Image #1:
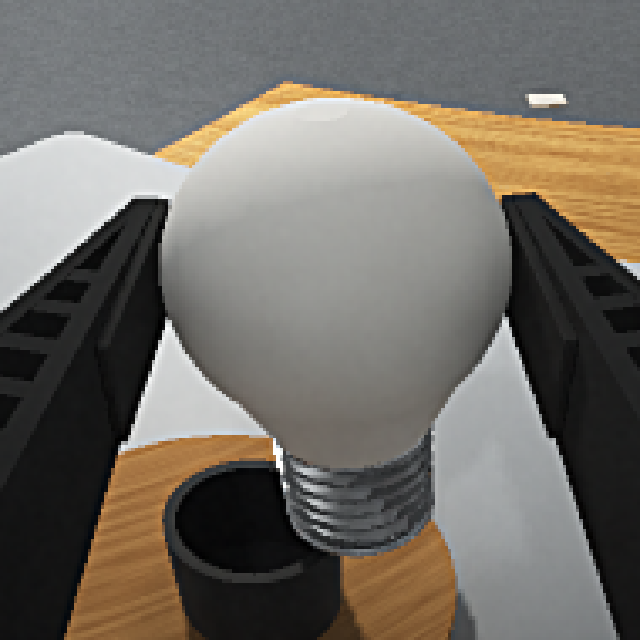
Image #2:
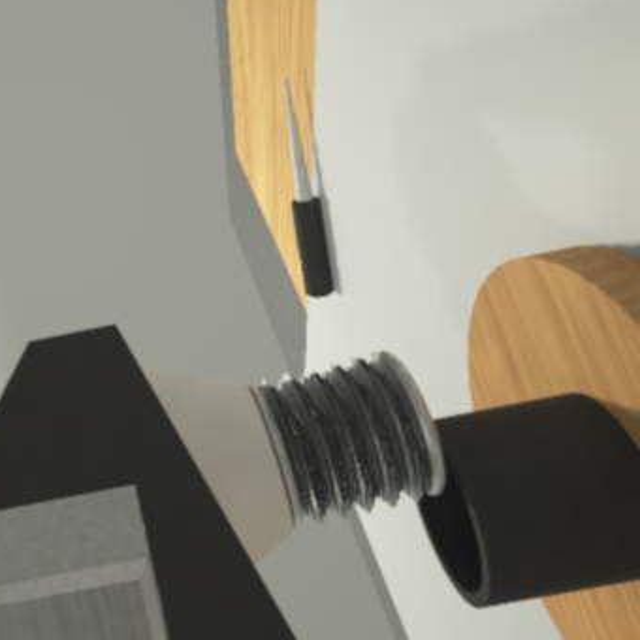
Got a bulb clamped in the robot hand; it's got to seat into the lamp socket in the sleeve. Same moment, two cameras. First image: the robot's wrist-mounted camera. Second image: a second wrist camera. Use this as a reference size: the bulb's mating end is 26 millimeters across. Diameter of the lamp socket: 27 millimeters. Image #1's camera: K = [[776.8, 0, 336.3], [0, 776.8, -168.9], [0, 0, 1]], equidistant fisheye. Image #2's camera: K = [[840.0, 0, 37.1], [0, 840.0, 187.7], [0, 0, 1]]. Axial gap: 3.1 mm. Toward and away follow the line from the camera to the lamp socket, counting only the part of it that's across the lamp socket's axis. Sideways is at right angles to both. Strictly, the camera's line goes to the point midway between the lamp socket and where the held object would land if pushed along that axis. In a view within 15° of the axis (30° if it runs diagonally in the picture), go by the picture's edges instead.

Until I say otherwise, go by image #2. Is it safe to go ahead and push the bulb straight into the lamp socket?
Not yet. Tilt the bulb's back end 3 degrees up in the image and 2 degrees closer to the camera, pivoting on its leading end. Shift the bulb 15.8 mm down in the image and 10.8 mm farther from the camera. Then guide it straight in.
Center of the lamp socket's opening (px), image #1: [251, 517]
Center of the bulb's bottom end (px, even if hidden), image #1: [360, 507]
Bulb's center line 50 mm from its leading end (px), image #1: [339, 298]
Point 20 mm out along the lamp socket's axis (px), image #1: [243, 449]
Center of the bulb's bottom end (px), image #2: [412, 419]
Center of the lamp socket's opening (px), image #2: [443, 511]
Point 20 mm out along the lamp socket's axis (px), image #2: [332, 532]
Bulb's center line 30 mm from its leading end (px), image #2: [244, 462]
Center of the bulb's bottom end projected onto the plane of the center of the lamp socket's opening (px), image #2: [430, 416]
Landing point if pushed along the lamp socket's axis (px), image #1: [360, 517]
